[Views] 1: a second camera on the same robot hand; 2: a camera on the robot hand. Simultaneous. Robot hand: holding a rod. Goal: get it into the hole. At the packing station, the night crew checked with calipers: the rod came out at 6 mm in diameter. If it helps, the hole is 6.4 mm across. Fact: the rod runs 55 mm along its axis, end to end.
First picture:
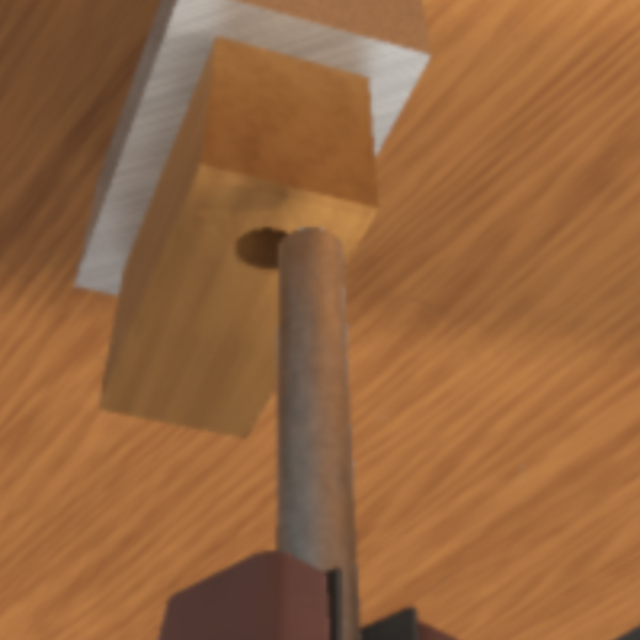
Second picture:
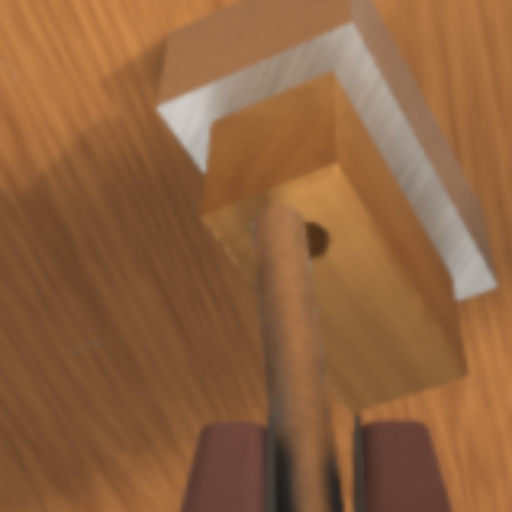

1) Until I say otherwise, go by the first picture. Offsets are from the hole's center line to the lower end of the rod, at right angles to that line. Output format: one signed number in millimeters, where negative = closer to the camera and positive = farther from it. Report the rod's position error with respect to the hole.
-8.5
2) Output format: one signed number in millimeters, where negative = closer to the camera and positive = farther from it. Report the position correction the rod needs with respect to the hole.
8.5
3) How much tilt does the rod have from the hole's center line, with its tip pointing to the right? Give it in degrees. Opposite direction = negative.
-1
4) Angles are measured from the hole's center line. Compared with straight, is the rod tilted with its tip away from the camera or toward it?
It's tilted with its tip toward the camera.
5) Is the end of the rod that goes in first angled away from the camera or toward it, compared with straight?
toward
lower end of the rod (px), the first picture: (310, 240)
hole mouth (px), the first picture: (267, 251)
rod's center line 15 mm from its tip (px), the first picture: (313, 400)
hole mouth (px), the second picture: (304, 242)
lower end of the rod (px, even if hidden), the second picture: (277, 219)
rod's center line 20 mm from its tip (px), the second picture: (293, 361)
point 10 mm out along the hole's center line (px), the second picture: (304, 301)
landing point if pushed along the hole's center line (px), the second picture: (278, 186)
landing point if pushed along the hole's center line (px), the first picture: (310, 193)
